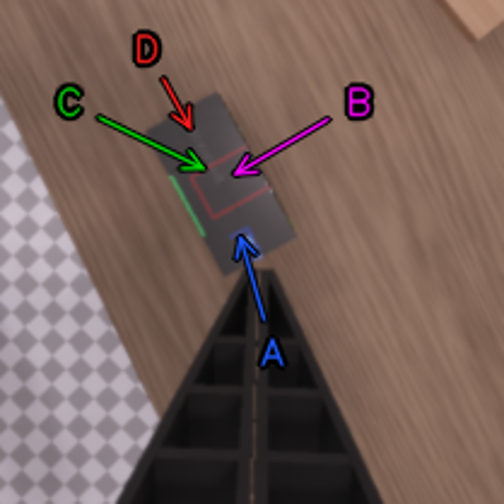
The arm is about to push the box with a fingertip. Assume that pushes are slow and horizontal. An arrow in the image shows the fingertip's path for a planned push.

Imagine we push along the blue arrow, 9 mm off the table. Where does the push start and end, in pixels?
From [264, 320] to [240, 237]

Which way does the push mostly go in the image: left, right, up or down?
up

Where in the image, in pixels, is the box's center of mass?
[222, 181]

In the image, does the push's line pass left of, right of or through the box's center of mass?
Through it

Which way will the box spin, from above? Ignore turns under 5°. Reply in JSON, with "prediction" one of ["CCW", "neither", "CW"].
{"prediction": "neither"}
